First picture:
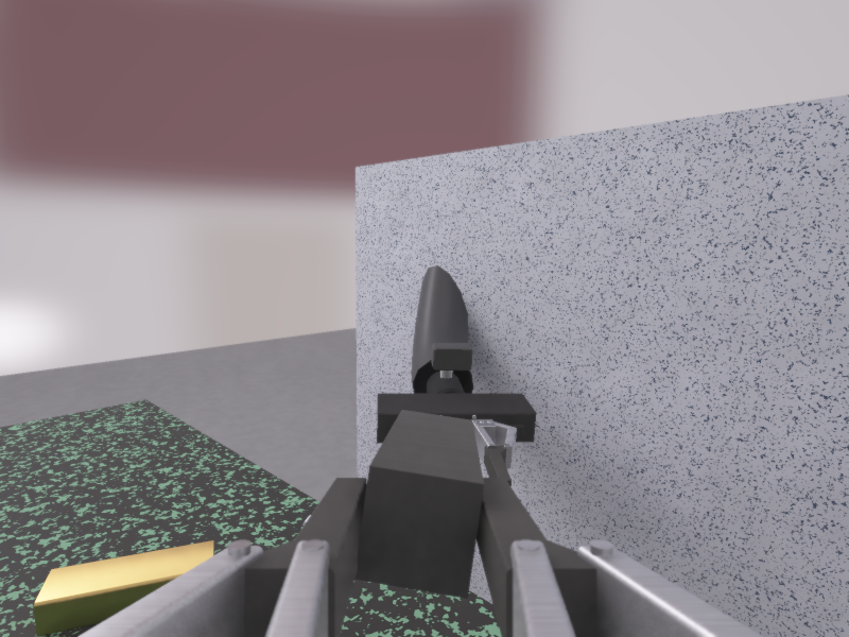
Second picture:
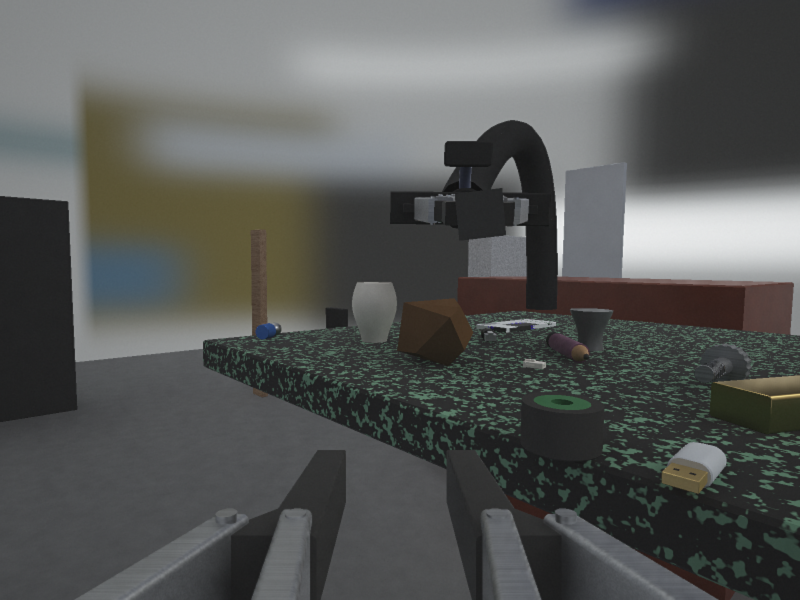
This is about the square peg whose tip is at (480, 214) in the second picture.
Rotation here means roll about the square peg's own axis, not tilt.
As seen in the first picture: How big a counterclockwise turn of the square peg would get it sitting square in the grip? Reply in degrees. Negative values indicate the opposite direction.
8
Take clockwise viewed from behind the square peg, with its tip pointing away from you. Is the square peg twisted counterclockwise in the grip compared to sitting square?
no
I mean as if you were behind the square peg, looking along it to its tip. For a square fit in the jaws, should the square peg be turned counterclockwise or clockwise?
counterclockwise
